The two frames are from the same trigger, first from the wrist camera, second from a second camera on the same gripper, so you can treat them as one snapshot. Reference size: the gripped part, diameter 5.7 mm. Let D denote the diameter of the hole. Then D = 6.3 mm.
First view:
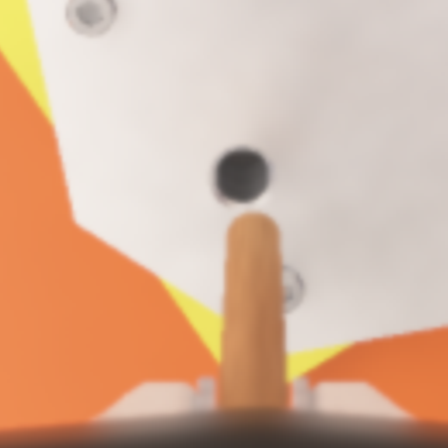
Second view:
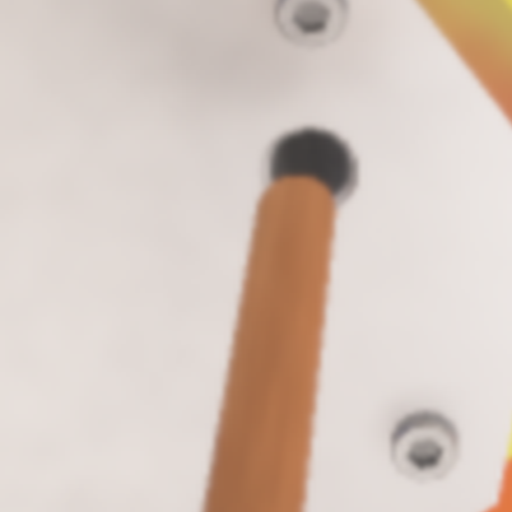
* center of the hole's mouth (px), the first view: (242, 178)
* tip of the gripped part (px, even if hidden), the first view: (253, 236)
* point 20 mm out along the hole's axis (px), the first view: (241, 237)
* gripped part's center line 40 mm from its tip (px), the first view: (253, 399)
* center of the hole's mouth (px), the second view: (309, 172)
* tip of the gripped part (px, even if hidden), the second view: (296, 209)
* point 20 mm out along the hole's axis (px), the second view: (289, 316)
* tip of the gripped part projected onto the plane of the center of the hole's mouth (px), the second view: (307, 134)
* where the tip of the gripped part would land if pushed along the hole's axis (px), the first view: (253, 203)
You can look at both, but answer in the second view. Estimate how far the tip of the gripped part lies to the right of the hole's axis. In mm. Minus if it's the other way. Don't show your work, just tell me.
-0.6
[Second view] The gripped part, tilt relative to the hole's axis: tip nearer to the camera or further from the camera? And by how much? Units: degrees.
0 degrees
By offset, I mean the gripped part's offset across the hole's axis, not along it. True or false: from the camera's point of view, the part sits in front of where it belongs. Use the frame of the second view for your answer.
True
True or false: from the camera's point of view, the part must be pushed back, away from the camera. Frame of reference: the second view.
True
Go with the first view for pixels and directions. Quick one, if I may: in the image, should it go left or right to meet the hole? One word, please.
left
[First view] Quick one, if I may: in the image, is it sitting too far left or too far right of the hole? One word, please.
right
